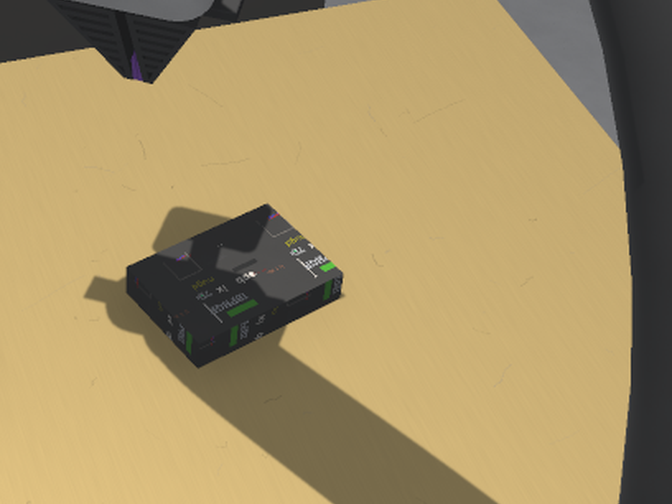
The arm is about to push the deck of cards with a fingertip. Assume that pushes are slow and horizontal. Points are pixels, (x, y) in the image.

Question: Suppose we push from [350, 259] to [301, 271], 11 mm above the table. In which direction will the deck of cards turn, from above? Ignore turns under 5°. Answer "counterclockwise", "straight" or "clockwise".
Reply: straight
